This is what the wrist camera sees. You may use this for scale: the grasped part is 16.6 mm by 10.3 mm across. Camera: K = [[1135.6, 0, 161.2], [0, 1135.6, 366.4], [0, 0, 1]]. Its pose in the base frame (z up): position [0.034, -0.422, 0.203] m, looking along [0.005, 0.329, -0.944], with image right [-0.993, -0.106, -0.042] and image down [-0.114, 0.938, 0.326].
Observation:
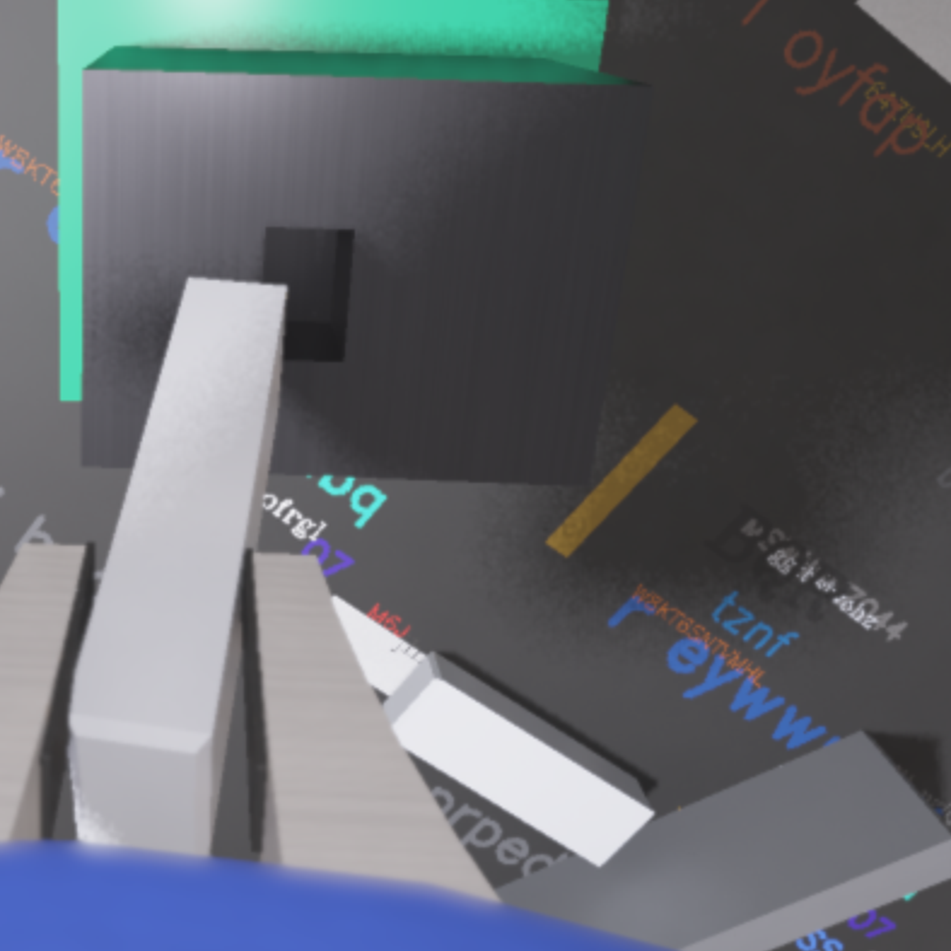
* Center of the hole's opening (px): (305, 295)
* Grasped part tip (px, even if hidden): (236, 339)
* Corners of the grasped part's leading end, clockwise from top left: (199, 281), (277, 288), (270, 394), (198, 386)
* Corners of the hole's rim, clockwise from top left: (265, 226), (354, 229), (344, 362), (258, 359)
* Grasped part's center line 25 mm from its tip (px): (202, 499)
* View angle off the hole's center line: 16°
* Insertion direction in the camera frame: [0.04, -0.33, 0.94]
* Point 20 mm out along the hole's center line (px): (319, 345)
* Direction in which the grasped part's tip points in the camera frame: [0.18, -0.62, 0.77]
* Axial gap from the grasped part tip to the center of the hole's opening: 18.6 mm
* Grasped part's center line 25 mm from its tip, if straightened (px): (241, 424)
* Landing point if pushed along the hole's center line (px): (233, 294)
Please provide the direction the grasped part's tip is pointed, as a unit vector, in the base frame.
[-0.10, -0.35, -0.93]
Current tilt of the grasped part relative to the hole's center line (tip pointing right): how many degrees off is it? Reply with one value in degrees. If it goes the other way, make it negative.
12
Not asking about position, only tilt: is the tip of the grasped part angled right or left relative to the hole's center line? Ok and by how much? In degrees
12° right
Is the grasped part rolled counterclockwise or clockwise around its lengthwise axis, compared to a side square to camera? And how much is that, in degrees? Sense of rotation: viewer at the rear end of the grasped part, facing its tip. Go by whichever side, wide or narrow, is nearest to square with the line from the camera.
8° counterclockwise
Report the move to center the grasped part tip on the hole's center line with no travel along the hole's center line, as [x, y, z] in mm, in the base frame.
[-9.0, -0.9, 0.0]
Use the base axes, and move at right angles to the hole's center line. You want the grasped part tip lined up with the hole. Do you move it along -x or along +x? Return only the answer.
-x
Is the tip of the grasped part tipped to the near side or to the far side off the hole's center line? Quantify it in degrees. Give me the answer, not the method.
18° to the near side
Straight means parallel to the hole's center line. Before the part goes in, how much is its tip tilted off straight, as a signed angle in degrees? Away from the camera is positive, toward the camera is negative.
-18°
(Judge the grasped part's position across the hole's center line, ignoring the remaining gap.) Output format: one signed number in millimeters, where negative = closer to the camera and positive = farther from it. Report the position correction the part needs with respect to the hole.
1.9
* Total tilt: 21°
